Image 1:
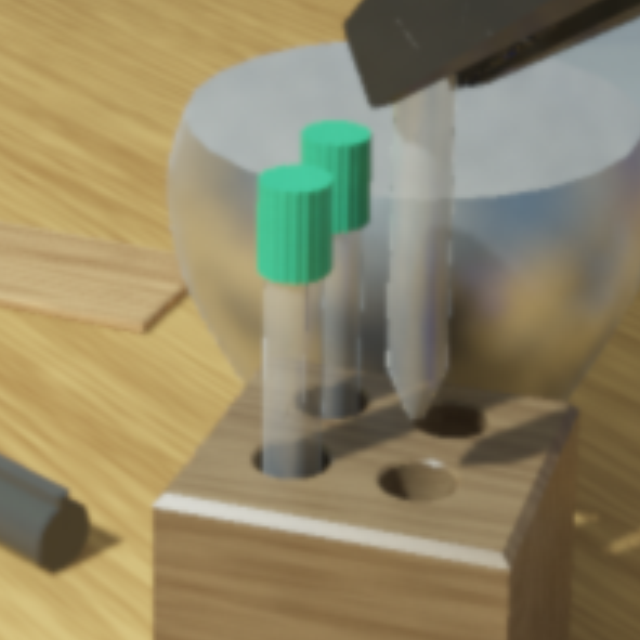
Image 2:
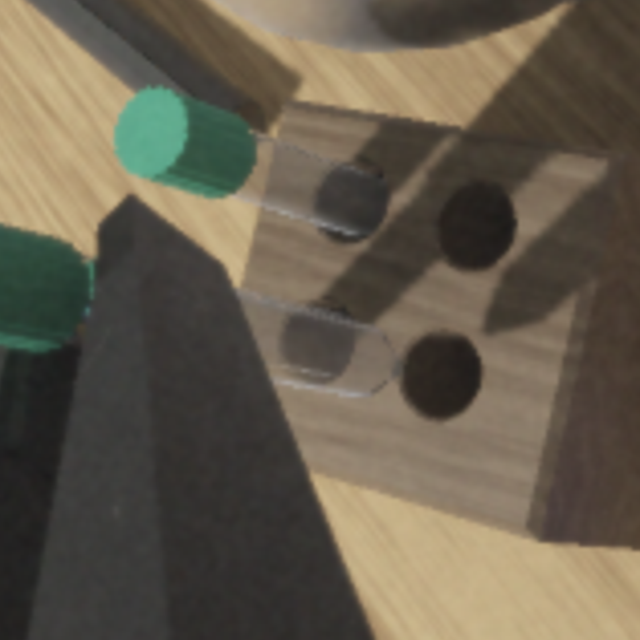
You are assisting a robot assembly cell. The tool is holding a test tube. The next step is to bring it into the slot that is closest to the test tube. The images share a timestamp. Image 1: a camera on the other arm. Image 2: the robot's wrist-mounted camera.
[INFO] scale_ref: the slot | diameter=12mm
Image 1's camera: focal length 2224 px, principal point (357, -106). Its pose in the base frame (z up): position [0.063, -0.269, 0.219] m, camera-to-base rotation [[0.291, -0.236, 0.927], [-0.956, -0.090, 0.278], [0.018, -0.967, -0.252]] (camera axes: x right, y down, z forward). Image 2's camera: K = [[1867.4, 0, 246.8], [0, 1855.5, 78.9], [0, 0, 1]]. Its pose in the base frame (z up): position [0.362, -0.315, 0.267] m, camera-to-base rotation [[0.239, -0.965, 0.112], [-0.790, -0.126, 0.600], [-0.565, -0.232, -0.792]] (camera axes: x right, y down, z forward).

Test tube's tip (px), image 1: (415, 415)
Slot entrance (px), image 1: (418, 479)
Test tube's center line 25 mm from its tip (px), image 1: (420, 262)
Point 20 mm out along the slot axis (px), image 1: (421, 359)
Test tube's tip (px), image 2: (394, 368)
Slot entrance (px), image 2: (440, 373)
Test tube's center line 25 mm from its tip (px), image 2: (288, 345)
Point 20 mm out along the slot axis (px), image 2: (362, 356)
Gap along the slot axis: 10.9 mm
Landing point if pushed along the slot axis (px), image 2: (436, 377)
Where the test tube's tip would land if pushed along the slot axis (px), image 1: (414, 481)
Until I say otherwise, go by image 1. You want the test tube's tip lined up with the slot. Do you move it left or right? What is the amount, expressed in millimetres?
0.6 mm right
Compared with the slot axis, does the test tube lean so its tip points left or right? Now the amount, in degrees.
0.0°
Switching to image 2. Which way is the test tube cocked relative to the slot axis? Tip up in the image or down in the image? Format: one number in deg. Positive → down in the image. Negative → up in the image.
0.0
